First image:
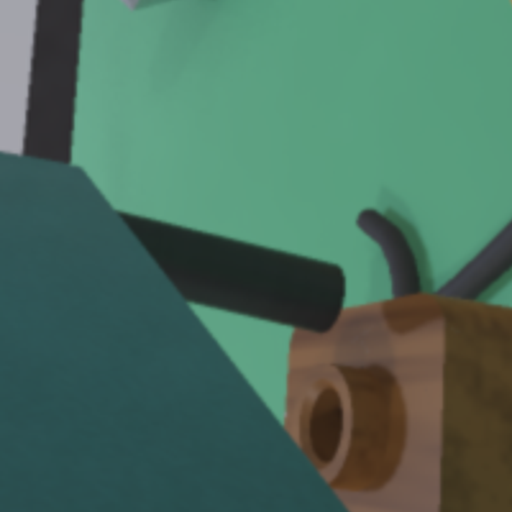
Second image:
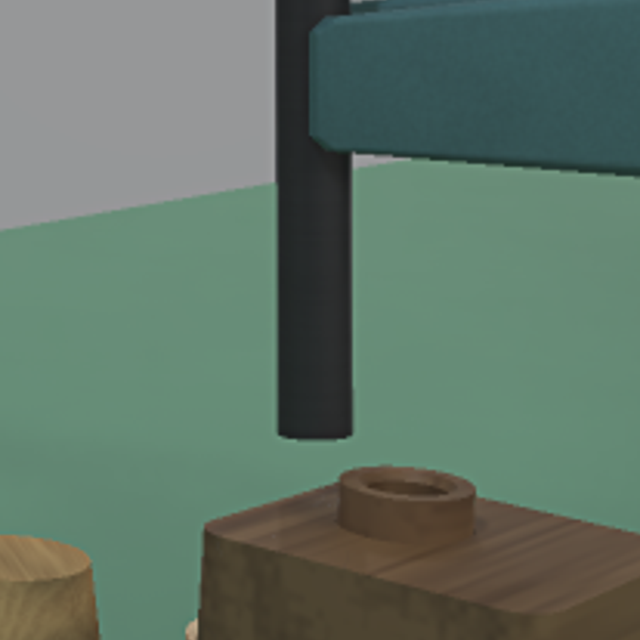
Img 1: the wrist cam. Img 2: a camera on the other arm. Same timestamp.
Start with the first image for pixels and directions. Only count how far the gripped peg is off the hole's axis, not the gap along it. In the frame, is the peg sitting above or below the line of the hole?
Above
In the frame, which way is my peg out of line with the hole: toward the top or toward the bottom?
top
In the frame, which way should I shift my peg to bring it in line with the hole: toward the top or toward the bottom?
bottom
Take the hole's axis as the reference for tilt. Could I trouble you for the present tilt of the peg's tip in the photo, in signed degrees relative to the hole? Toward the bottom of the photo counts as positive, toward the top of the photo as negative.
+4°
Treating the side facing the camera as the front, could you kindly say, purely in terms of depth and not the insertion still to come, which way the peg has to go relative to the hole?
Toward the back
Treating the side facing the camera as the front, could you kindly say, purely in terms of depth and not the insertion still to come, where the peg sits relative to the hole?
In front of it
